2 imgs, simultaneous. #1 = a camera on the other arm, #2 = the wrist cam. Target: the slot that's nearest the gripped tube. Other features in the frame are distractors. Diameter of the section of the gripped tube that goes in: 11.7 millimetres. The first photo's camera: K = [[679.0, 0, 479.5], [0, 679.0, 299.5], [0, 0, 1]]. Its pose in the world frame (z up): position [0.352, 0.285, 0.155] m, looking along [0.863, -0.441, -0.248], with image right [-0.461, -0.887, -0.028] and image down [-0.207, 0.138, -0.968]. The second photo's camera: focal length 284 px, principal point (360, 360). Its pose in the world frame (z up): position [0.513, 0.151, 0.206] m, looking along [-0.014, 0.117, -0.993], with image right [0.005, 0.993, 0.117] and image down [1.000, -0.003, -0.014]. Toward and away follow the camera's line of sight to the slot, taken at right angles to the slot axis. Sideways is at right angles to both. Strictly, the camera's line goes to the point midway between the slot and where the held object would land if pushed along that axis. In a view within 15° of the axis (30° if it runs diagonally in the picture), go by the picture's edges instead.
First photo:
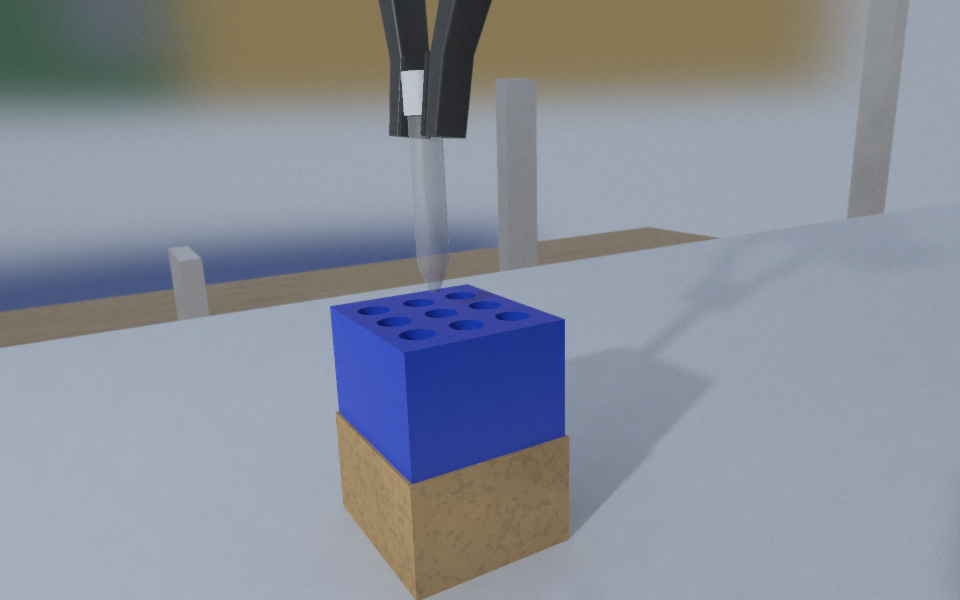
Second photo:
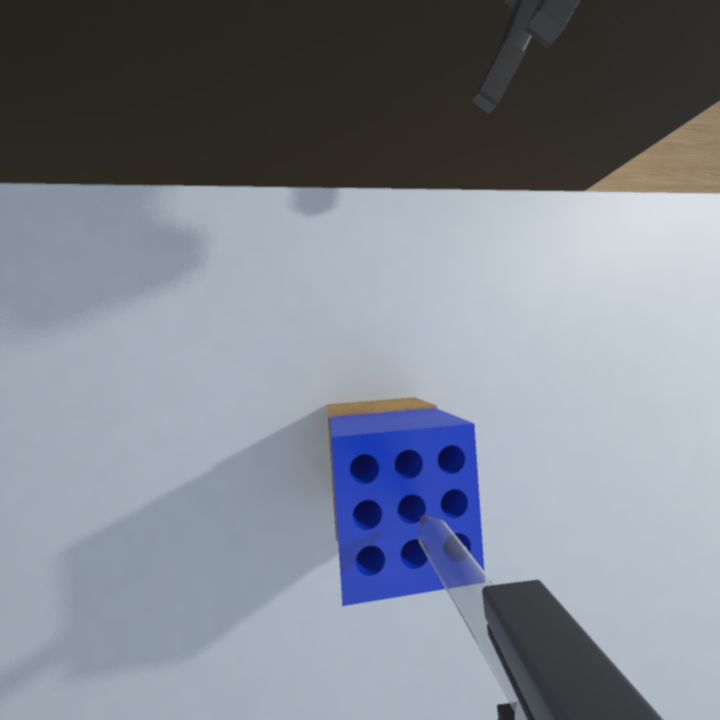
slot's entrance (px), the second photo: (411, 509)
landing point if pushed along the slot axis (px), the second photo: (416, 508)
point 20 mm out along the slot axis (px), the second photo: (428, 537)
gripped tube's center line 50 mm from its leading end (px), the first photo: (426, 152)
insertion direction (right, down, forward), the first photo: [0.03, 0.97, 0.25]
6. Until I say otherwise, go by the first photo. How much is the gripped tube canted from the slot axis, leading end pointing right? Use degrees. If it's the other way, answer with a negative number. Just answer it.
+1
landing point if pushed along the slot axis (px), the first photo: (436, 314)
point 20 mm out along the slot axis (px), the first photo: (438, 260)
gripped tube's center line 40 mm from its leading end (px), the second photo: (479, 602)
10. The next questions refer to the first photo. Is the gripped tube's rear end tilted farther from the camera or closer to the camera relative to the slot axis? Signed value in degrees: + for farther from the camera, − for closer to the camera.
-1
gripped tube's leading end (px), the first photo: (435, 291)
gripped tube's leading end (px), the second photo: (423, 519)
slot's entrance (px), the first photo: (441, 313)
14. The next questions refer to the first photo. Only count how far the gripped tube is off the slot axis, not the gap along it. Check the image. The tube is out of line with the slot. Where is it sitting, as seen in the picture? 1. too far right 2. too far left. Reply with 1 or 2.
2
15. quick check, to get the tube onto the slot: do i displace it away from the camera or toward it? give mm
away from the camera, 1 mm
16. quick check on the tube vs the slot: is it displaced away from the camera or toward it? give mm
toward the camera, 1 mm
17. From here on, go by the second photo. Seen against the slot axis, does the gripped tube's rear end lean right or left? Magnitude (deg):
right, 1 degree
